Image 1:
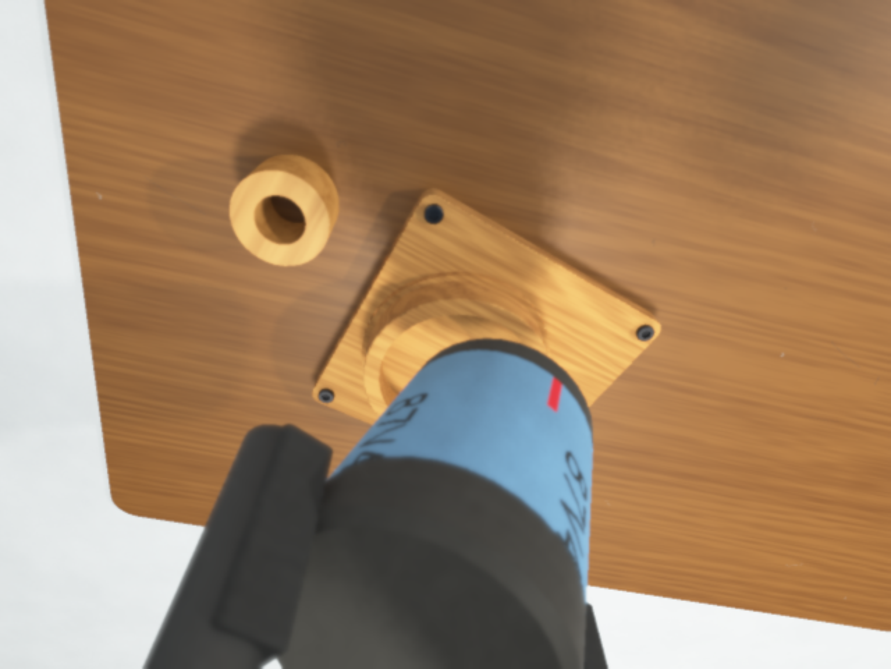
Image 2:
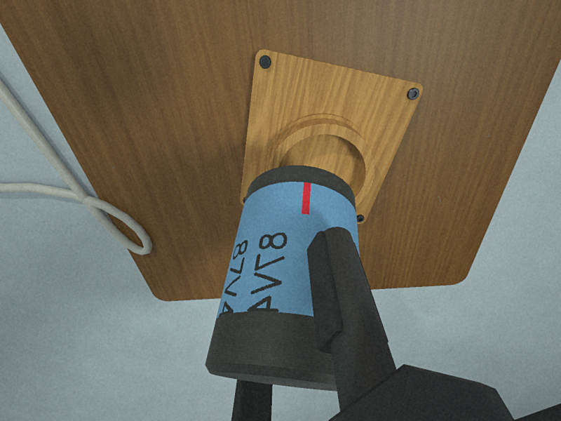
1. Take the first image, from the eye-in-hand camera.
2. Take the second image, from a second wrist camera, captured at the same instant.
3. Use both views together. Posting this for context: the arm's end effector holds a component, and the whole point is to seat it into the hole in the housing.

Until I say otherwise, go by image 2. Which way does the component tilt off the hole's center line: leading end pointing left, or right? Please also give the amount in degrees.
10 deg right
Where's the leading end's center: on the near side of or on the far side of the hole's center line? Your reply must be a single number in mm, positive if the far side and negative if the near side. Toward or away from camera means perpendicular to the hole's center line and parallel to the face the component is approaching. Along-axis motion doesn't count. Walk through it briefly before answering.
Image 2: leading end at [300, 201], hole at [321, 178]
Image 1: leading end at [495, 423], hole at [456, 382]
Let g be the gap along the axis, d the offset away from image 2's camera, and s the offset to the right in image 2
s ≈ -13.3 mm
In image 2 it looks 8.2 mm out along the axis: 0.46 g + 0.88 d + 0.08 s = 8.2
In image 1 it looks 12.2 mm out along the axis: 0.61 g - 0.15 d + 0.78 s = 12.2
Solving: g = 35.1 mm, d = -7.8 mm
Final answer: -7.8
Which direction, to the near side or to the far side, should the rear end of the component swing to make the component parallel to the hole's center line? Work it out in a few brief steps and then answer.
If it were straight, the component would be seen about 32° from end-on
It's seen about 52° from end-on
Its rear end leans 52 - 32 = 20° to the far side, so its leading end points to the near side
Final answer: near side
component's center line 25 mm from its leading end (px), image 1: [475, 474]
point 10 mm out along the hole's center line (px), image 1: [457, 400]
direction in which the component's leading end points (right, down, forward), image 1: [0.29, -0.34, 0.89]
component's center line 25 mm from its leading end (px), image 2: [296, 246]
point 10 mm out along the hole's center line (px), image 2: [323, 185]
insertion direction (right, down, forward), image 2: [0.00, -0.55, 0.84]
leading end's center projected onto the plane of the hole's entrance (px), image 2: [297, 170]
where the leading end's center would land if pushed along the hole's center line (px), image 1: [485, 352]
